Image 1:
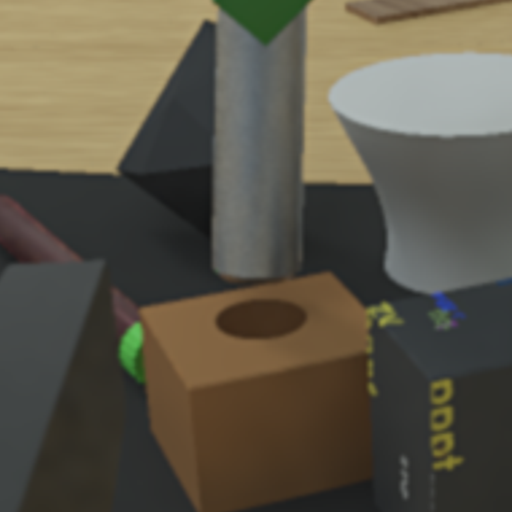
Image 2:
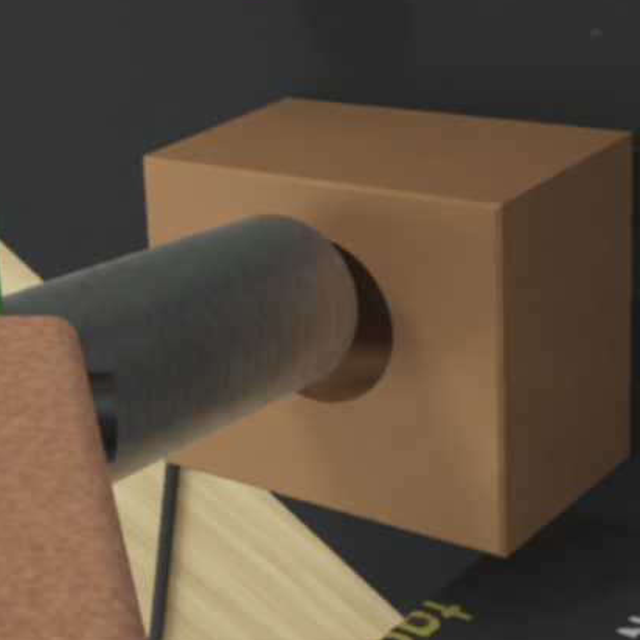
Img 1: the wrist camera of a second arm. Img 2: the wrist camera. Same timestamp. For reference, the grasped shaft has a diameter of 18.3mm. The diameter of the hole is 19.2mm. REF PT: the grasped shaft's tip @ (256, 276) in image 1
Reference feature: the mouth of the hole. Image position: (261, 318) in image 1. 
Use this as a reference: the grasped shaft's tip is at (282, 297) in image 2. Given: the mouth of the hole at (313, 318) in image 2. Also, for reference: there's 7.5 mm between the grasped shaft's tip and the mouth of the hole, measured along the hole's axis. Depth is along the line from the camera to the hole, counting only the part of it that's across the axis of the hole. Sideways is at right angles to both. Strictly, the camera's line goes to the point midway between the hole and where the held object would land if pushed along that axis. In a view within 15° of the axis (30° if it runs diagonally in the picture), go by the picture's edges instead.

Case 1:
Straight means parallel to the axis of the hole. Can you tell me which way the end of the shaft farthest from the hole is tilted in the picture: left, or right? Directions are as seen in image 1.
Right

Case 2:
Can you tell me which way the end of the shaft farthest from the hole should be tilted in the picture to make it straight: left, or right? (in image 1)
Left

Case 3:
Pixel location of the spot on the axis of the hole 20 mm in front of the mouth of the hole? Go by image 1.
(255, 230)

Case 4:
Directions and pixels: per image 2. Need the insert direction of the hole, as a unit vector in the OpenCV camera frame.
[0.70, -0.26, 0.66]

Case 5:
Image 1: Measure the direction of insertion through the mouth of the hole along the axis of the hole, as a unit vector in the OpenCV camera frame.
[0.03, 0.97, 0.25]

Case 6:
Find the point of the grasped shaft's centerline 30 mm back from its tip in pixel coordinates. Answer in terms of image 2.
(135, 358)

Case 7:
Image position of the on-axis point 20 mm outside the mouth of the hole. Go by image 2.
(204, 379)

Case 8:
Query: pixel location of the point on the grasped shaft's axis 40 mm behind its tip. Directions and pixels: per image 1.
(260, 85)

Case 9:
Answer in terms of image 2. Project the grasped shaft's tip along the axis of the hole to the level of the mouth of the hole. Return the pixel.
(321, 276)

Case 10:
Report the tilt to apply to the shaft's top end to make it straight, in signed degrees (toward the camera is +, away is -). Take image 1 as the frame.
+10°

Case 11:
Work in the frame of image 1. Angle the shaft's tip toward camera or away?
away

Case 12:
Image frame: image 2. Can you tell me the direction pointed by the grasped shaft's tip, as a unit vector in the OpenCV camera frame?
[0.62, -0.14, 0.78]

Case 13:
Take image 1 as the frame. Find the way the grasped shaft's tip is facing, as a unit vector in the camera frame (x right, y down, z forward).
[-0.03, 1.00, 0.07]

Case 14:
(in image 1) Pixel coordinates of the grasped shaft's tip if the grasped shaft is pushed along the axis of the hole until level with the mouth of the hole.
(258, 308)

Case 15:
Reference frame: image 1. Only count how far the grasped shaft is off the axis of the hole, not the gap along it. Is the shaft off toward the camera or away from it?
away

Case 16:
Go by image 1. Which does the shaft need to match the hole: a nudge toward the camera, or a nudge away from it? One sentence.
It needs a nudge toward the camera.

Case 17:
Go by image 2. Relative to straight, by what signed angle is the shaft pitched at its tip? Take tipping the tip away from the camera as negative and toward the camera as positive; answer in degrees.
-11°

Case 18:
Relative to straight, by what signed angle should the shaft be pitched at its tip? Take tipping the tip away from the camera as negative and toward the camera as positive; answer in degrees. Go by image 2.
+11°
